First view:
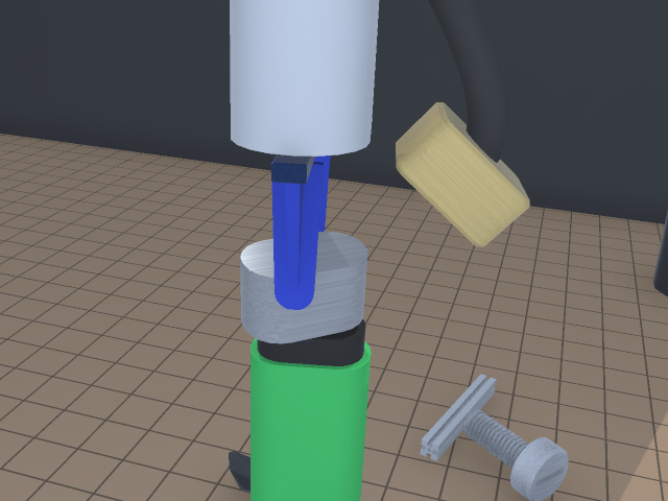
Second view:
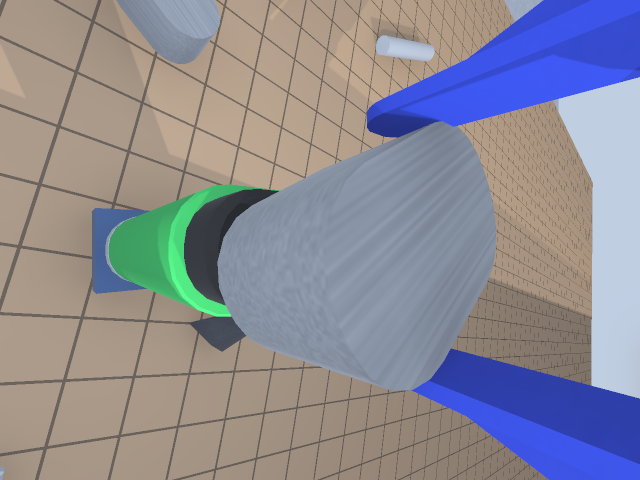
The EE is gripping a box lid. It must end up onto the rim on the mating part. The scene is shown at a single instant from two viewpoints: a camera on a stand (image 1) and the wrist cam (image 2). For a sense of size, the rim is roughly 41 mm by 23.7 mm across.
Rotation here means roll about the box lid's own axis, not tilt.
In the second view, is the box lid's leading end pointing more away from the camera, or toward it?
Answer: away
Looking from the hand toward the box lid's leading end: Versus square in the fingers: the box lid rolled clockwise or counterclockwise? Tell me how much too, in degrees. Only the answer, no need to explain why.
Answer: 28° counterclockwise
